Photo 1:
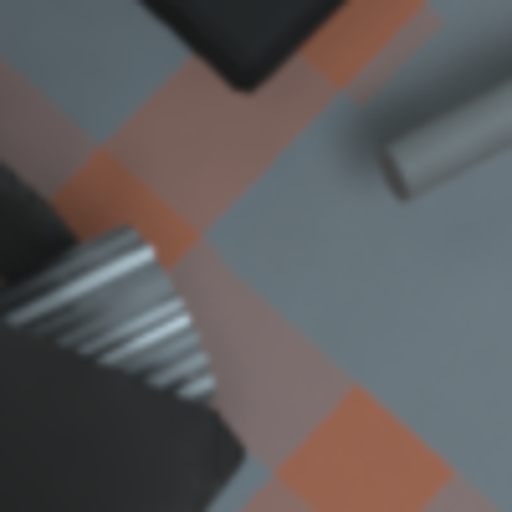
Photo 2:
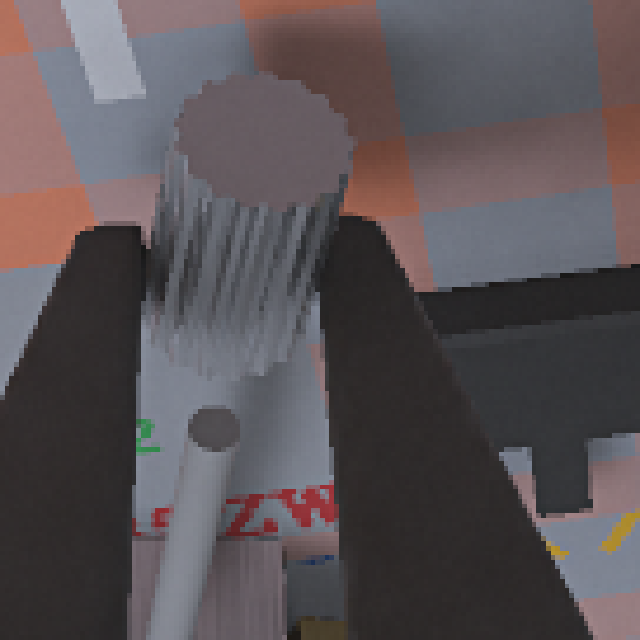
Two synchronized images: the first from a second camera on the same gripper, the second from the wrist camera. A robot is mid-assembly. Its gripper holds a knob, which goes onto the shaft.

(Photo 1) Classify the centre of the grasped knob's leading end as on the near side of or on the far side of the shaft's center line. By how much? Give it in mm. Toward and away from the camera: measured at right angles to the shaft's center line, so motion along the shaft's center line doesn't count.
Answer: 3.0 mm to the near side
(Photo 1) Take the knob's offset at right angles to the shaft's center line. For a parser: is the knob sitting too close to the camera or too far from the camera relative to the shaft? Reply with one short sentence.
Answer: It is too close to the camera.
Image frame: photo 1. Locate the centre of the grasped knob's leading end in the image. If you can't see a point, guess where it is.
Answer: (170, 312)
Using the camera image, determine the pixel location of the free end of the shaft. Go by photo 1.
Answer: (392, 174)
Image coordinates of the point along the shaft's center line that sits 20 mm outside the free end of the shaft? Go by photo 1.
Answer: (190, 281)
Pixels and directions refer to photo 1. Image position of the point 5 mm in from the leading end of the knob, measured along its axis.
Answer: (116, 339)
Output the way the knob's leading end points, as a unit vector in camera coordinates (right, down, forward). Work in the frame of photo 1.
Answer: [0.86, -0.48, 0.17]
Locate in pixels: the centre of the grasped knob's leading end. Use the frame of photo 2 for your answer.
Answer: (221, 310)
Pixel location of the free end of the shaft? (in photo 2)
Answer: (214, 428)
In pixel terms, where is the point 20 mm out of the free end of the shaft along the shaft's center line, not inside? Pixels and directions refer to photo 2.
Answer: (239, 309)
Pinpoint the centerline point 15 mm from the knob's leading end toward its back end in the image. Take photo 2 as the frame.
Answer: (248, 206)
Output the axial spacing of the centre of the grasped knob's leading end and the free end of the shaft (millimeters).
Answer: 23.3
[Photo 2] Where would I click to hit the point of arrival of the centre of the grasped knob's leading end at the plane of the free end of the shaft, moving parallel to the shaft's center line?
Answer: (193, 449)
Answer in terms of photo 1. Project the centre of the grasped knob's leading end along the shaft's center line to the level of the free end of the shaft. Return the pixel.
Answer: (409, 184)
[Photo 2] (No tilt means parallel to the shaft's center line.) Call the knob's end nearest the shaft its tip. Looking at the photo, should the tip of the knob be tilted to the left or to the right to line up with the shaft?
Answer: To the right.
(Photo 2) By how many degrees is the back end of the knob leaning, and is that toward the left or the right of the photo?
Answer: 1.6°, toward the right.
